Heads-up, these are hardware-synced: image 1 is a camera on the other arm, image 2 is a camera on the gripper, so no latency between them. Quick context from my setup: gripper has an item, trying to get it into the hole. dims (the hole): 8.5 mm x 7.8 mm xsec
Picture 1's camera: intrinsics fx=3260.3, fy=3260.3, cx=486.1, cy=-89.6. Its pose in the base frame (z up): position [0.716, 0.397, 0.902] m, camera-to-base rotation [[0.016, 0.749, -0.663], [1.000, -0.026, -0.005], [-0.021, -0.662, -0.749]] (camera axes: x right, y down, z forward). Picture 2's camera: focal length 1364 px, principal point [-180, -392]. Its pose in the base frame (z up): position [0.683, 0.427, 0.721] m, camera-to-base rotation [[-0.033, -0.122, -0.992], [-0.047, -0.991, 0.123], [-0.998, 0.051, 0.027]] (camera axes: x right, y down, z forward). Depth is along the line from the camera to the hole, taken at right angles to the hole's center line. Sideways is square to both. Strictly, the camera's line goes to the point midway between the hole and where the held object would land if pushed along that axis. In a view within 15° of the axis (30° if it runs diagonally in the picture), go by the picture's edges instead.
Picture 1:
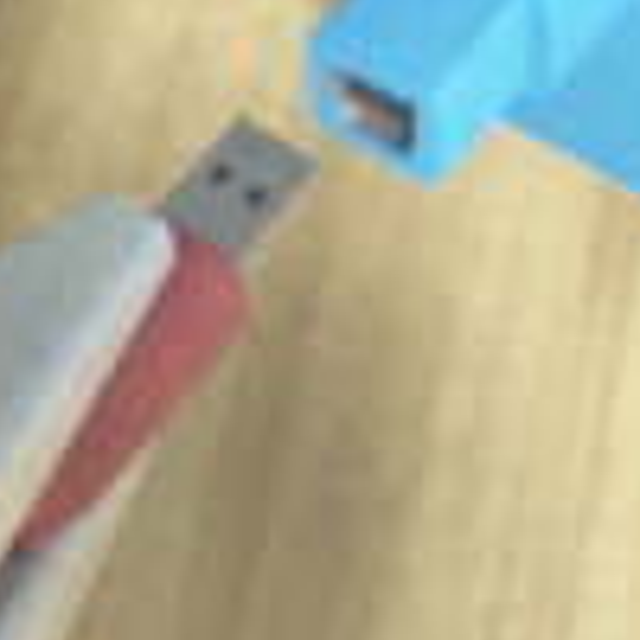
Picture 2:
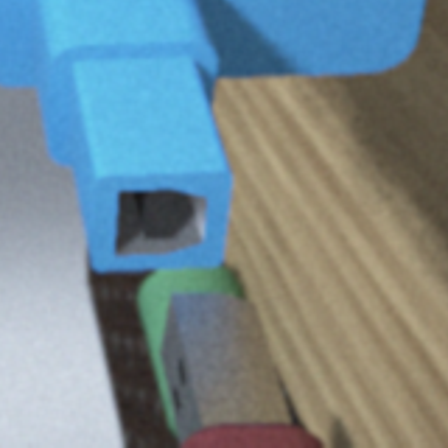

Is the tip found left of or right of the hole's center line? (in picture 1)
left
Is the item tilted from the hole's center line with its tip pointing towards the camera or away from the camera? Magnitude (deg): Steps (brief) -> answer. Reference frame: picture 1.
If it were straight, the item would be seen about 63° from end-on
It's seen about 63° from end-on
Its back end leans 63 - 63 = 0°
=> 0°
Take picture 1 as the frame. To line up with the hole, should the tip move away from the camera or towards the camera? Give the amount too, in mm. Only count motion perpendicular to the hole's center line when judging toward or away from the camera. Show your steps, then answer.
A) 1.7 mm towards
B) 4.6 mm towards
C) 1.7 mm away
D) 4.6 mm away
Picture 1: tip at [282, 164], hole at [373, 113]
Picture 2: tip at [207, 321], hole at [160, 222]
Let g be the gap along the axis, d the offset away from picture 1's camera, and s the offset to the right in picture 1
s ≈ -2.8 mm
In picture 1 it looks 7.8 mm out along the axis: 0.88 g + 0.48 d = 7.8
In picture 2 it looks 1.8 mm across the axis (right is positive): 0.78 d + 0.63 s = 1.8
Solving: g = 6.4 mm, d = 4.6 mm
=> B
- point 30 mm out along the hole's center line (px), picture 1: [141, 380]
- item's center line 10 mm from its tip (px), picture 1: [206, 249]
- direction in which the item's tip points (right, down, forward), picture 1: [0.56, -0.62, 0.54]
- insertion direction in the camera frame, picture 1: [0.56, -0.63, 0.54]
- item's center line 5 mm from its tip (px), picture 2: [222, 378]
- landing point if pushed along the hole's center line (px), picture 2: [189, 254]
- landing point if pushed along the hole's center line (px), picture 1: [329, 111]
